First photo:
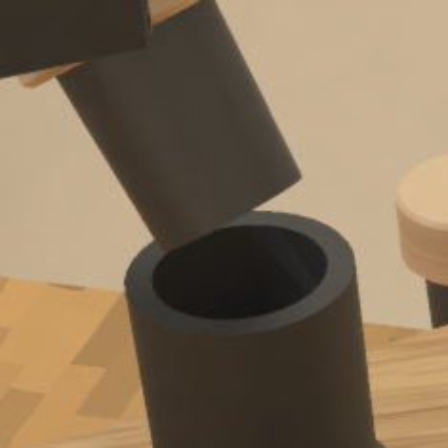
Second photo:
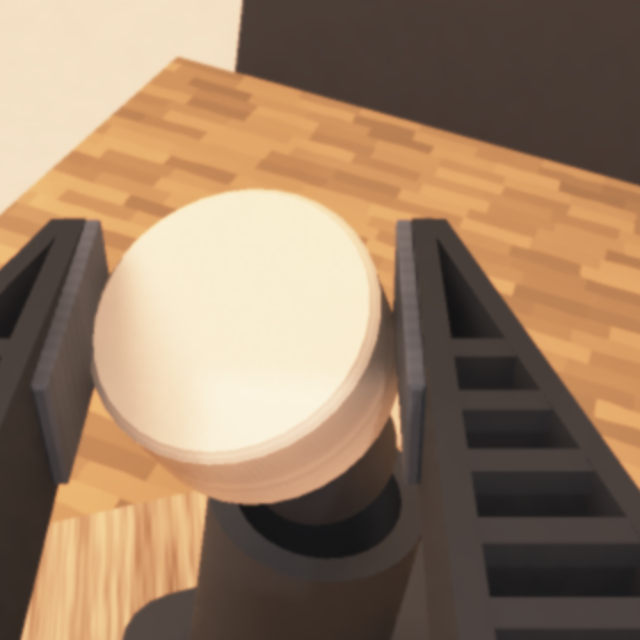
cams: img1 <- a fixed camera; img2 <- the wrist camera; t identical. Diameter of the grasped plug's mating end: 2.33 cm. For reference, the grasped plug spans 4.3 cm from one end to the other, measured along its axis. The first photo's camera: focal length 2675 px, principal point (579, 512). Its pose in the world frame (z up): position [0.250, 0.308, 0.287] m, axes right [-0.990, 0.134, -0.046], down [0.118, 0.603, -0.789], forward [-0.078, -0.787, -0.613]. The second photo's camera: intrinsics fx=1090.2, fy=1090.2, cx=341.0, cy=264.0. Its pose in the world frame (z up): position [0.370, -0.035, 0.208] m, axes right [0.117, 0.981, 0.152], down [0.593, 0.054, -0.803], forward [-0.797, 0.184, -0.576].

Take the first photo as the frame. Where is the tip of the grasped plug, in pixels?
(232, 213)

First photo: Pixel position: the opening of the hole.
(239, 271)

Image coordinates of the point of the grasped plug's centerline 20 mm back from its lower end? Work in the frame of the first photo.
(159, 82)

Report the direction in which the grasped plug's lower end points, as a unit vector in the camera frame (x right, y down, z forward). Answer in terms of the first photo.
[0.46, 0.86, 0.23]

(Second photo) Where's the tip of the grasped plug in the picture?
(321, 448)

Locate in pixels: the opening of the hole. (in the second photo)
(319, 491)

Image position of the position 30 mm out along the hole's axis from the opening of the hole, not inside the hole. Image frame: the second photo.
(351, 331)

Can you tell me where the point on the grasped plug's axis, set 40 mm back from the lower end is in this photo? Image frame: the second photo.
(235, 324)

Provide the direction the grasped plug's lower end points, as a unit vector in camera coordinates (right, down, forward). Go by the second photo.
[0.22, 0.48, 0.85]

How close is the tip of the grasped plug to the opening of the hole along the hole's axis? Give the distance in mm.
8.7 mm

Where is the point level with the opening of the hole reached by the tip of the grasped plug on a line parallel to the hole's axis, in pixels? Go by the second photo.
(312, 490)

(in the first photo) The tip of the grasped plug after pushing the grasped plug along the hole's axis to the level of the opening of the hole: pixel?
(240, 267)

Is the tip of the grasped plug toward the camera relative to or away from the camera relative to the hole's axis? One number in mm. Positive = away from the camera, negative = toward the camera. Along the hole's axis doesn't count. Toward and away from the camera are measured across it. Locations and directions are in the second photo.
-0.2

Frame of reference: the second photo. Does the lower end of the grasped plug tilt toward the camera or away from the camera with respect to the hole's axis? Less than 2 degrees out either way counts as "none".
away

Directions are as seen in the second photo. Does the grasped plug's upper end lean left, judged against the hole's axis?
yes
